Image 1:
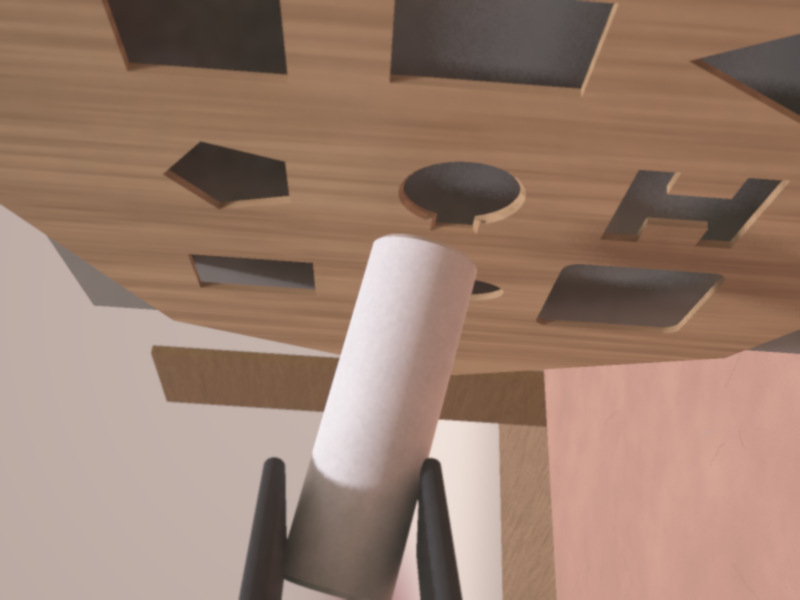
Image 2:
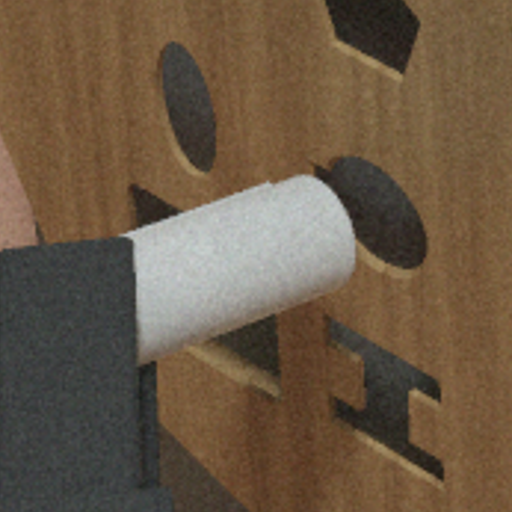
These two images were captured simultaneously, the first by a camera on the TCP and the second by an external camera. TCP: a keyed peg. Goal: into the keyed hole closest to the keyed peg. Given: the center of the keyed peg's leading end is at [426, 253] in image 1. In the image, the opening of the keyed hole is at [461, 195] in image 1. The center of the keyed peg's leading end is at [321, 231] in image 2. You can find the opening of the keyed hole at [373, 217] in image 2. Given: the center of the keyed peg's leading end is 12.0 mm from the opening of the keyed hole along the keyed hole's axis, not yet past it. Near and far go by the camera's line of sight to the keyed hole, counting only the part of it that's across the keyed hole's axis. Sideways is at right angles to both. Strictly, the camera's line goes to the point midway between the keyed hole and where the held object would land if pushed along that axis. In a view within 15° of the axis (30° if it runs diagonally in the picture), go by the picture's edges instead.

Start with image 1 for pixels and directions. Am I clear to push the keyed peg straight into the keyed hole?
No. Tilt the keyed peg's back end 12.3 degrees right and 7.7 degrees toward the camera, pivoting on its tip. Shift the keyed peg 6 mm right and 1 mm away from the camera. Then slide it straight in.
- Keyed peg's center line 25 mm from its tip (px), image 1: [387, 395]
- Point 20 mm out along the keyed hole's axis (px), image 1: [458, 300]
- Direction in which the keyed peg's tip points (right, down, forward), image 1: [0.26, -0.93, 0.25]
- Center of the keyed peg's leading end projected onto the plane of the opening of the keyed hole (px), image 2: [374, 190]
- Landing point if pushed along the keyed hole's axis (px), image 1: [429, 192]
